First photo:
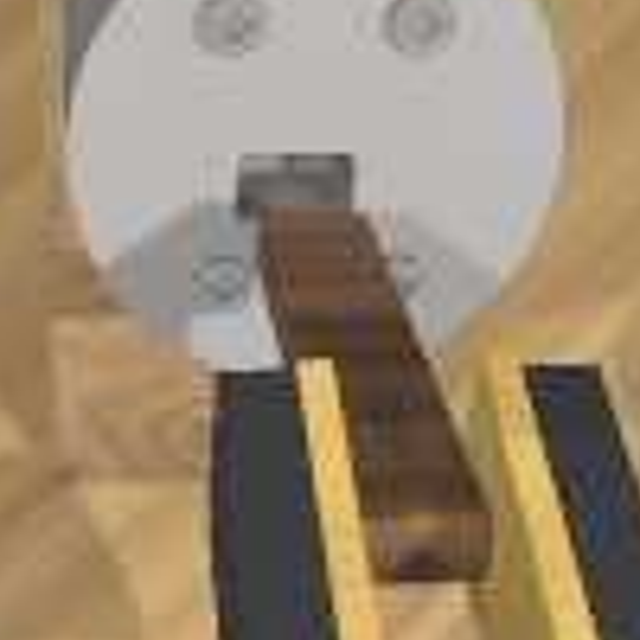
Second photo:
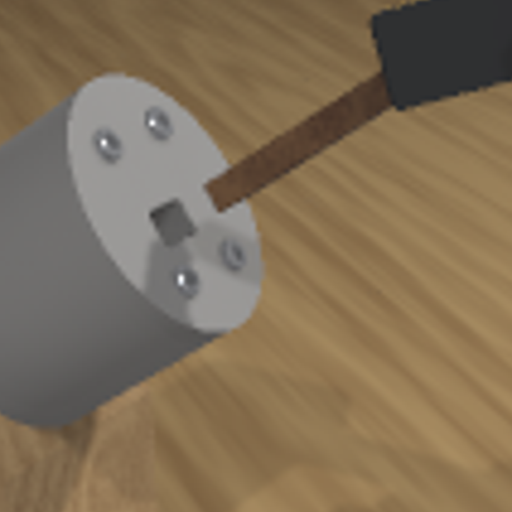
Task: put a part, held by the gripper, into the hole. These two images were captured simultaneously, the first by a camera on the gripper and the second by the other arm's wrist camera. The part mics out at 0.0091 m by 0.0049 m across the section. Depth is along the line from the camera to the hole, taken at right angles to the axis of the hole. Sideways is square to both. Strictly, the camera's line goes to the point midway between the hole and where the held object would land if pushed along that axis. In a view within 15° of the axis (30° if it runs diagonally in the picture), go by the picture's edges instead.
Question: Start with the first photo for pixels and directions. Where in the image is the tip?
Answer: (310, 238)
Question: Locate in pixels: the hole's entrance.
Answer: (296, 189)
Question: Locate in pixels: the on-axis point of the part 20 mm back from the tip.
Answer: (346, 344)
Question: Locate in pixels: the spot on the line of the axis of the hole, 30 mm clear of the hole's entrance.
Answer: (347, 339)
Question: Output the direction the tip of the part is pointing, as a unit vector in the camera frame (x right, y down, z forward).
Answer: [-0.08, -0.56, 0.82]
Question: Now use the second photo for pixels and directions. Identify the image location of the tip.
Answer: (223, 193)
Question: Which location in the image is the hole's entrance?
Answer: (173, 222)
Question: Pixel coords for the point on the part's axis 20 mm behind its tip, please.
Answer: (322, 130)
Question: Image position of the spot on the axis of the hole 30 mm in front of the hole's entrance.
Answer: (319, 129)
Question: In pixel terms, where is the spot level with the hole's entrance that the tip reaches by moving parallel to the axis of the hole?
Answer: (174, 224)
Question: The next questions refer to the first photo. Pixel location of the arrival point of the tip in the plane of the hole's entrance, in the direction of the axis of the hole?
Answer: (295, 192)
